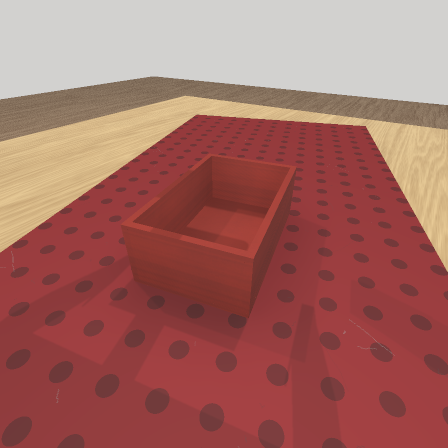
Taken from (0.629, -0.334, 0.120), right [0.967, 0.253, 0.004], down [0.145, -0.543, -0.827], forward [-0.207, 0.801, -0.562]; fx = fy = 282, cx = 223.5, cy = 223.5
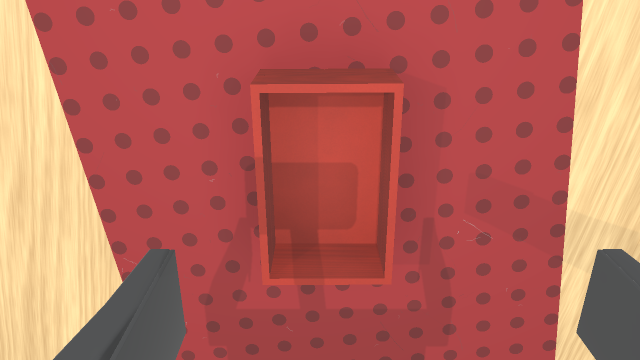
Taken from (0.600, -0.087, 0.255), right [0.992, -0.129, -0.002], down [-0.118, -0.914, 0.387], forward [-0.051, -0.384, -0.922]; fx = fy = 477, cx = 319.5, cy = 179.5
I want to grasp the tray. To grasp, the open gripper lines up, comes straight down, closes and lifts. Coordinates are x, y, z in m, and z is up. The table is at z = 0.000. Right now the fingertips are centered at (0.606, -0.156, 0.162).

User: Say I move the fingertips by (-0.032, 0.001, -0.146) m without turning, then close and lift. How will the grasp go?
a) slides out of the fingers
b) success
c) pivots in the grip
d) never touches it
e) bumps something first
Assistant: e

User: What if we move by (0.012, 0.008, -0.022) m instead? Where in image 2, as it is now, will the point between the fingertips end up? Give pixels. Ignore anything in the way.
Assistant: (415, 214)

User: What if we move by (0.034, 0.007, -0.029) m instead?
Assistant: (490, 197)

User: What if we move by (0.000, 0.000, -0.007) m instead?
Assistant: (379, 274)
